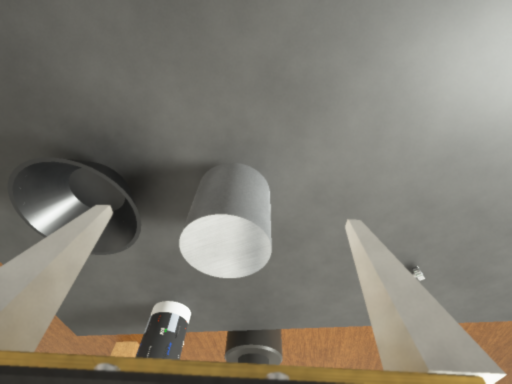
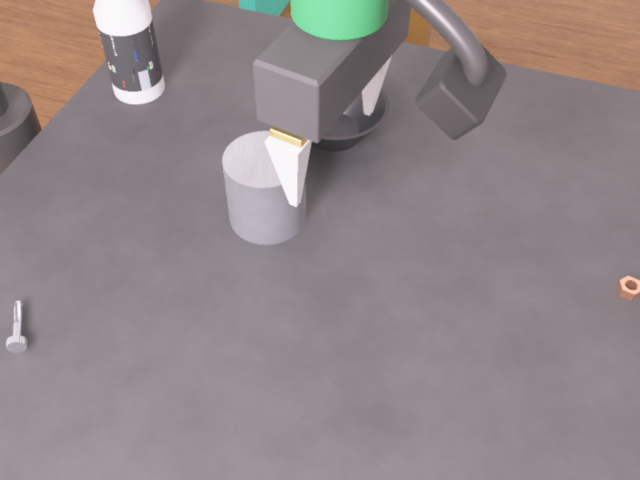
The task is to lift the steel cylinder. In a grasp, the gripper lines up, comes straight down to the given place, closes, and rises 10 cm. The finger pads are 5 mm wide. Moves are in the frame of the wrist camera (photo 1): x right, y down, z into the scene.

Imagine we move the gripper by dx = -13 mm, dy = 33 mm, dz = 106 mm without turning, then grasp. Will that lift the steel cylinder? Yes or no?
No
